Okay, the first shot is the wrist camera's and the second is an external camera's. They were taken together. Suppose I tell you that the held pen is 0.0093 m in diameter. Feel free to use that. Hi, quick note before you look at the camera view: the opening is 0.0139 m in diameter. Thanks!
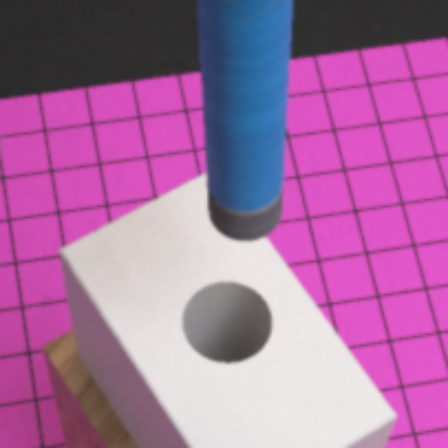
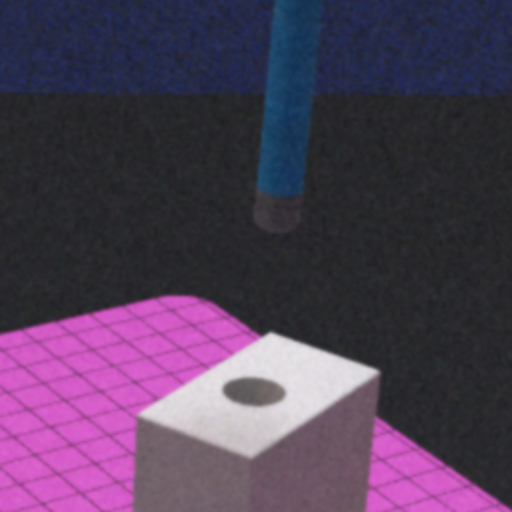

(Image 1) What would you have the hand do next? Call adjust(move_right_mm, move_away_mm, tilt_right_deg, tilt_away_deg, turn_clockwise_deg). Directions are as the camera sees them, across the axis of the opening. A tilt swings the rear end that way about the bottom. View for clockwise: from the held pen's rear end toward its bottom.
adjust(-1.3, 2.8, 2, 1, 0)

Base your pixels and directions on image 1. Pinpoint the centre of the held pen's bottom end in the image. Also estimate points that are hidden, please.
[245, 213]

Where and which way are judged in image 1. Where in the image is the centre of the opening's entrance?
[227, 321]

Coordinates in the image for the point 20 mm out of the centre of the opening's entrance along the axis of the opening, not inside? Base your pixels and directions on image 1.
[231, 259]

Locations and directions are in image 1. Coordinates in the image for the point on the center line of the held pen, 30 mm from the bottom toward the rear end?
[245, 70]

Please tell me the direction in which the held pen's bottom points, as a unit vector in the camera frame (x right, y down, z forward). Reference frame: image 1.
[-0.01, 0.39, 0.92]

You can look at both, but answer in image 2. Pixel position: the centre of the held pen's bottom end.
[276, 224]

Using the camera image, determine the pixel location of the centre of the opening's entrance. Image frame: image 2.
[254, 391]

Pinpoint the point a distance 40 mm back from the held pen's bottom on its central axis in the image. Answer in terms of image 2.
[294, 41]

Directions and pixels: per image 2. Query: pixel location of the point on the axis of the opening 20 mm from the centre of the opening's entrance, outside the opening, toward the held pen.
[260, 306]

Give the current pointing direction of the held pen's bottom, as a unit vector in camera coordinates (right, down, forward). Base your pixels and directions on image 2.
[-0.10, 0.83, 0.54]

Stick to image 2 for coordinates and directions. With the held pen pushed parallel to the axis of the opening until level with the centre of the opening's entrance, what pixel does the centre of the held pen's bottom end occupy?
[264, 387]

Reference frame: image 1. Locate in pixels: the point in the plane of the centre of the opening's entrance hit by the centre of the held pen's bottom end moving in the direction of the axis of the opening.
[235, 339]

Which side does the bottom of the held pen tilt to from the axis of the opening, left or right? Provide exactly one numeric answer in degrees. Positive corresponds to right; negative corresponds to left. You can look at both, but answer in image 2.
-1.5

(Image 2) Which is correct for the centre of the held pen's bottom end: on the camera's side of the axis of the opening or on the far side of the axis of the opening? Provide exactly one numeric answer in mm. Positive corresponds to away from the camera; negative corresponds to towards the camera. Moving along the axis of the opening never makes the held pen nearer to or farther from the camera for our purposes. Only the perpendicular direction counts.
2.3
